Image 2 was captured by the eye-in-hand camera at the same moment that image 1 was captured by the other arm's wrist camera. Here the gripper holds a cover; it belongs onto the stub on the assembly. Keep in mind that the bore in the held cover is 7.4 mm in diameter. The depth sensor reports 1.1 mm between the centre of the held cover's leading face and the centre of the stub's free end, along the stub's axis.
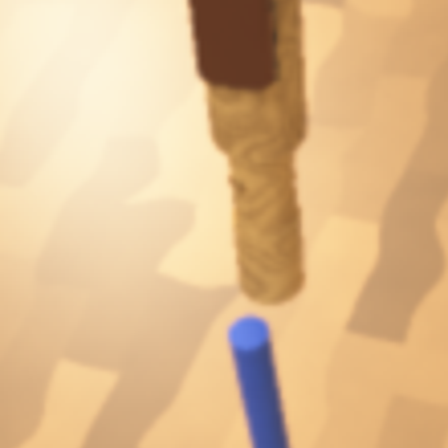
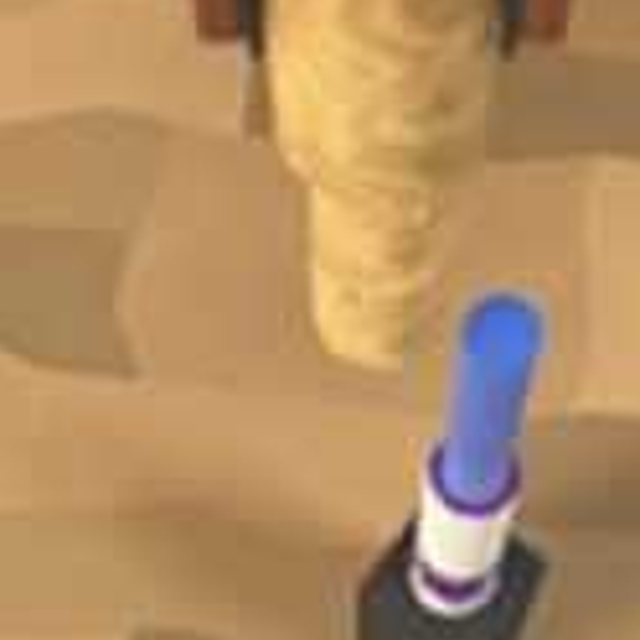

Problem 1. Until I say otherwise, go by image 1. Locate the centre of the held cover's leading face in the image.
[272, 281]
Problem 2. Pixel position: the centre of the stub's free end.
[248, 332]
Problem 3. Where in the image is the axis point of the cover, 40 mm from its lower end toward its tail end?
[256, 102]
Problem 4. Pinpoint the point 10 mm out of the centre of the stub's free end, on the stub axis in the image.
[241, 293]
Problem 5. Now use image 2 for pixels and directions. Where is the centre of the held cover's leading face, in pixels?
[380, 307]
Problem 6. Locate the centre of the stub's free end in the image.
[502, 332]
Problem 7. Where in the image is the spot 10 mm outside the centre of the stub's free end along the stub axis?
[510, 292]
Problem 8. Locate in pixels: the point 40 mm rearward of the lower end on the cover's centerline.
[380, 76]
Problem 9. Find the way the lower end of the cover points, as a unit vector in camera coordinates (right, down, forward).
[0.01, 0.30, 0.95]
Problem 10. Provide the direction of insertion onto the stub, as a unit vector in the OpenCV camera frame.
[0.00, 0.25, 0.97]
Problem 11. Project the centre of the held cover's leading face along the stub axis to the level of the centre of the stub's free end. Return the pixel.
[379, 311]
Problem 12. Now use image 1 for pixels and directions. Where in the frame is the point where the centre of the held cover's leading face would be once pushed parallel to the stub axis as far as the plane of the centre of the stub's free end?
[272, 285]
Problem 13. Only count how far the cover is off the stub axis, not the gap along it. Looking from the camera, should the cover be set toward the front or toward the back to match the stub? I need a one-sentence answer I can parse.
It should be set toward the front.
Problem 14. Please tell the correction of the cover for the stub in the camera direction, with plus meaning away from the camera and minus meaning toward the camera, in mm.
-9 mm
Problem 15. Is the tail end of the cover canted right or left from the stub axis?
right
